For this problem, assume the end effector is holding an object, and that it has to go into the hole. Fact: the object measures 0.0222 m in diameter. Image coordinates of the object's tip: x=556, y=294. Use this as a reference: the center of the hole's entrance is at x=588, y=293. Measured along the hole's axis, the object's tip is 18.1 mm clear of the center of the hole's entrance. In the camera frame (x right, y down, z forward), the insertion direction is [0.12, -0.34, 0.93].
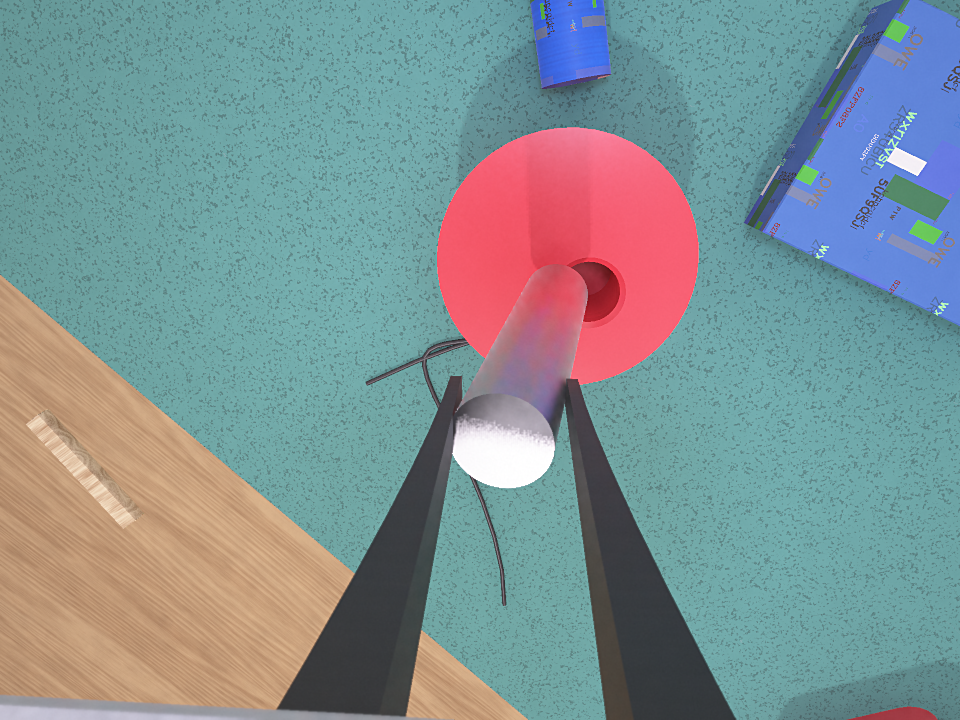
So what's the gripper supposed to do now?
Swing the object's tail end 6 deg right and 3 deg up in the image, pivoting on its tip. Move the object 12.5 mm right and 3.6 mm down in the image. Then slide it straight in.

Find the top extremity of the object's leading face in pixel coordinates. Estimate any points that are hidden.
x=557, y=264

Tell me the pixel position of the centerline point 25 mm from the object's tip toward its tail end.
x=547, y=317

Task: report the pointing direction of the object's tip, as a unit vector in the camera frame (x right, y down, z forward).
[0.22, -0.38, 0.90]

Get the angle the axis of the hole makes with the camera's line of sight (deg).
14 deg

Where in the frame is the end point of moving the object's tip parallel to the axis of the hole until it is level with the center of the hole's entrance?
x=556, y=283

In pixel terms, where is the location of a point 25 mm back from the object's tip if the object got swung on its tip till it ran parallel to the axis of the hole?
x=555, y=313
